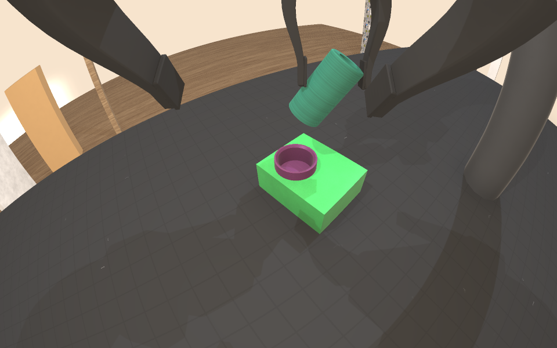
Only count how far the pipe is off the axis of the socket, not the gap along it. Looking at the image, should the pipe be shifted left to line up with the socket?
Yes

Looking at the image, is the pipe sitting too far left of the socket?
No

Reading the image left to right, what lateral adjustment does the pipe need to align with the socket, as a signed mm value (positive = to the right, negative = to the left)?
-6.9 mm

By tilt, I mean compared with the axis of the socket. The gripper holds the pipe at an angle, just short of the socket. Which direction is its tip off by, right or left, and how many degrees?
Left, 33.2 degrees

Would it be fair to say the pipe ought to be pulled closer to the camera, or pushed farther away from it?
pulled
